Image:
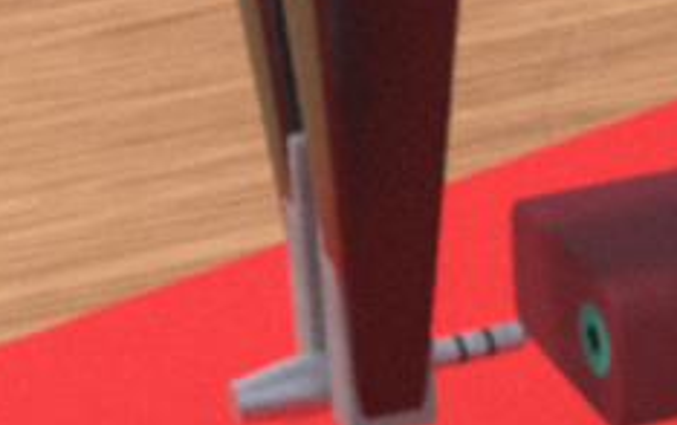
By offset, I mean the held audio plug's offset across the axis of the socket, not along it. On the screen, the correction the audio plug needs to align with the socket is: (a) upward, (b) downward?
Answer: (b) downward
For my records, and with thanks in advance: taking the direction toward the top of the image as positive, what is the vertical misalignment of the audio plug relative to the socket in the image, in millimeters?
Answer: +2.3 mm
